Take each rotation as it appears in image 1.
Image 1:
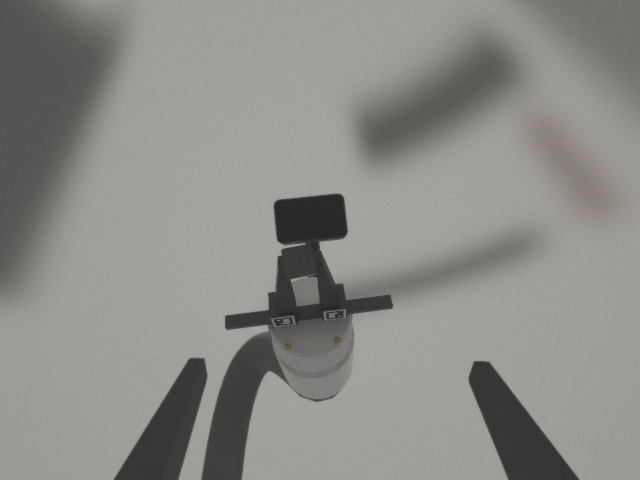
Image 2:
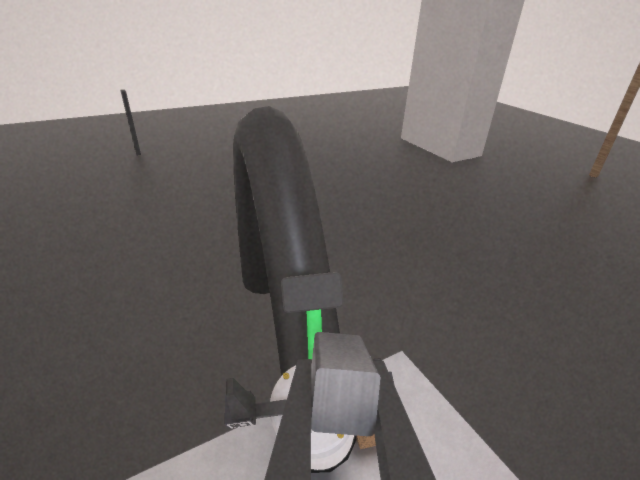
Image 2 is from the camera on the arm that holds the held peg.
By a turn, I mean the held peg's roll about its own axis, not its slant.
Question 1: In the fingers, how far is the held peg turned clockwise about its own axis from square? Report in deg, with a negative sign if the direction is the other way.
-4
